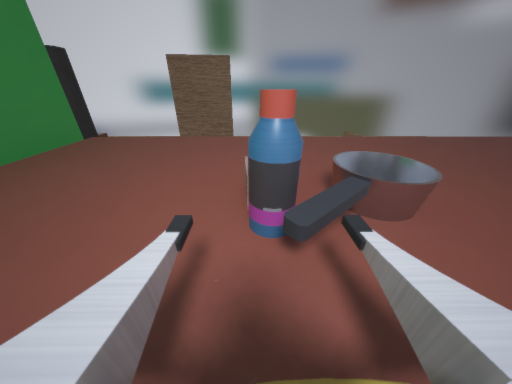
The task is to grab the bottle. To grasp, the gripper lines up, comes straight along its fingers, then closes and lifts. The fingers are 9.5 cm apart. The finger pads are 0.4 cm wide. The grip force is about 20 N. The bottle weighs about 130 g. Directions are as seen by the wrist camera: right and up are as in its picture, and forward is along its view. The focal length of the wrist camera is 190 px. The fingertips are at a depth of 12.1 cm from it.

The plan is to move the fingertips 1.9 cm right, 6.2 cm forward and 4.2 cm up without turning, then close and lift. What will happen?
It's held firmly, and lifts cleanly.
